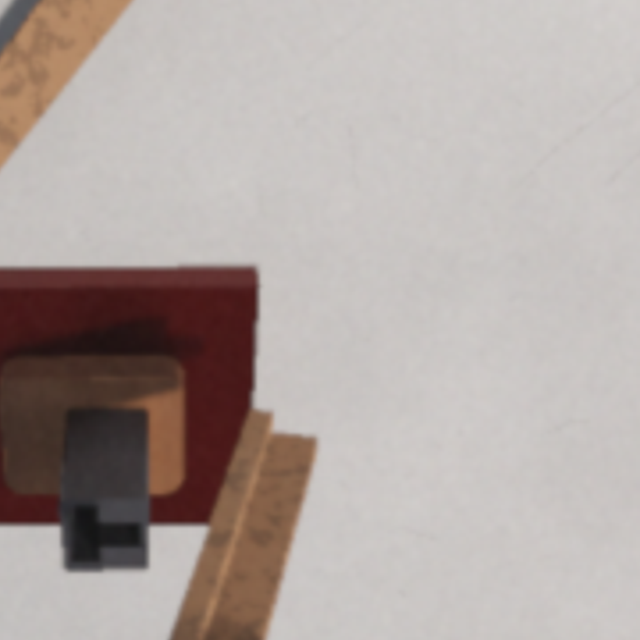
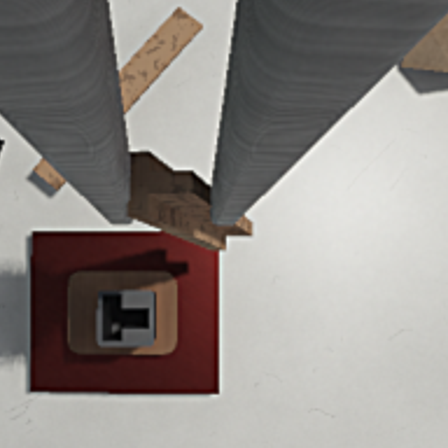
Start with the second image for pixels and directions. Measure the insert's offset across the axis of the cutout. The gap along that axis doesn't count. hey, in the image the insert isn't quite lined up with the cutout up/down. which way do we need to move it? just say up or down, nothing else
down
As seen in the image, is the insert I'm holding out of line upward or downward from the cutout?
upward
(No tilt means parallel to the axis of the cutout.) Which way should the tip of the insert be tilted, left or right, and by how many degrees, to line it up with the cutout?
Left, 13.9 degrees
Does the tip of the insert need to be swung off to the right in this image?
No.
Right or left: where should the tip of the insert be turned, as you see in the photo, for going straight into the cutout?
left
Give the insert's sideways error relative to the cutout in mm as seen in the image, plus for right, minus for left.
+32 mm
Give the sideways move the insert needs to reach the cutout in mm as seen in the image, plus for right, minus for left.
-32 mm
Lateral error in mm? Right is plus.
32 mm
